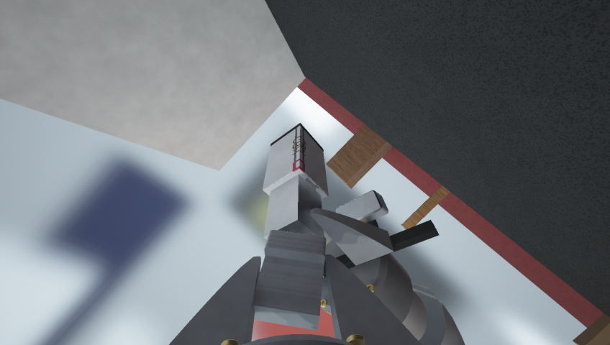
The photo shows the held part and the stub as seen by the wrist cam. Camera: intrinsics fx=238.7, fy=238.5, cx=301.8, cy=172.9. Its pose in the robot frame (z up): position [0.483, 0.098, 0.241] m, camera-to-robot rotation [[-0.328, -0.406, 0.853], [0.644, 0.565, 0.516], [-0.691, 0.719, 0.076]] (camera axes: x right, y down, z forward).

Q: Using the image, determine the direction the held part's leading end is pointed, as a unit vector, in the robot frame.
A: [0.87, 0.16, -0.47]
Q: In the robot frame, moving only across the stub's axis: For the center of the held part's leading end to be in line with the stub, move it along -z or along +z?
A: +z
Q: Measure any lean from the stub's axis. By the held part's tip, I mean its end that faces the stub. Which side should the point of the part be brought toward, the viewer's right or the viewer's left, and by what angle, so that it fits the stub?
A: The viewer's left, 8°
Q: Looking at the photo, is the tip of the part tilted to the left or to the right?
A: To the right.
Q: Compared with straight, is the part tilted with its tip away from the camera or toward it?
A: It's tilted with its tip away from the camera.
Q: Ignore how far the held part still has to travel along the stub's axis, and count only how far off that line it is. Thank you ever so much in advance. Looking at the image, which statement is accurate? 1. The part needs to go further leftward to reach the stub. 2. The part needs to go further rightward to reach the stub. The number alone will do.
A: 1
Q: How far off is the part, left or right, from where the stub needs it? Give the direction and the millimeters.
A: 1.9 mm right
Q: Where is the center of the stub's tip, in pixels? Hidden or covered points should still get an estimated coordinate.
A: [294, 239]
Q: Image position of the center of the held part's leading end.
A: [297, 249]
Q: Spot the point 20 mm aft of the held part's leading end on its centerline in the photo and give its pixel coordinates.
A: [290, 286]
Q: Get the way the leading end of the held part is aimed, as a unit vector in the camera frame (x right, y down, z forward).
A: [0.14, -0.60, 0.79]
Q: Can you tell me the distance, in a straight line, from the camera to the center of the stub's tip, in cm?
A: 13.9 cm
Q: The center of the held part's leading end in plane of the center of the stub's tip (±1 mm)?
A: No
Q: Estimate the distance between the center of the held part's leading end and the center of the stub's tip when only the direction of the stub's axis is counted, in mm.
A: 7.6
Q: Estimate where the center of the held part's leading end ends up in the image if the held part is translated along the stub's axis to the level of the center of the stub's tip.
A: [297, 237]
